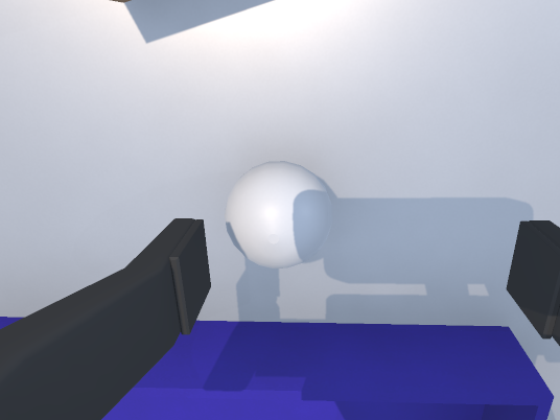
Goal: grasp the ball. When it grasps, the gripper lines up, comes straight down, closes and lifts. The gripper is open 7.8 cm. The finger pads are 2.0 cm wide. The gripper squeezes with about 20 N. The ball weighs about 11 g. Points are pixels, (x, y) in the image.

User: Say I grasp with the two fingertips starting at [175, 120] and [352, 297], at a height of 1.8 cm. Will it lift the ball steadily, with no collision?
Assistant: Yes.
